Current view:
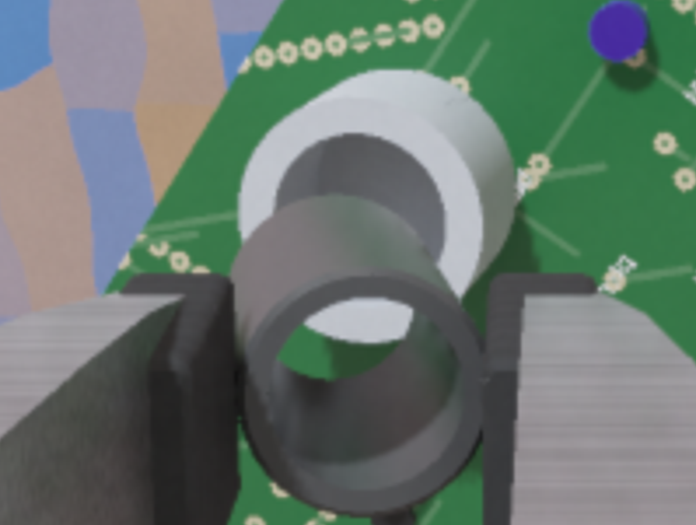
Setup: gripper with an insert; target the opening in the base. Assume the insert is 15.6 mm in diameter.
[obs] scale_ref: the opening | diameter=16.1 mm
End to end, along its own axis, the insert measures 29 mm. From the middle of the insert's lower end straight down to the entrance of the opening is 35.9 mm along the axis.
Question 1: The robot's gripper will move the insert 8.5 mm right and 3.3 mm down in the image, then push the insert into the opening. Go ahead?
No. That move goes the wrong way. Tilt the insert's back end 20.8° left and 4.6° down in the image, pivoting on its tip. Shift the insert 8.5 mm left and 3.3 mm down in the image. Then guide it straight in.
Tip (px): [333, 300]
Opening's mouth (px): [359, 221]
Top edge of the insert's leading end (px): [330, 194]
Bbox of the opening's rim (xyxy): [273, 133, 446, 307]
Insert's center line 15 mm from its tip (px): [349, 343]
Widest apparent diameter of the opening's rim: 180 px
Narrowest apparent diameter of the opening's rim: 166 px
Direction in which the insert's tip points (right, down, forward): [-0.16, -0.14, 0.98]
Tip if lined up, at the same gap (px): [224, 336]
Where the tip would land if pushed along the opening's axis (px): [451, 189]
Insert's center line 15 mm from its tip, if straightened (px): [268, 361]
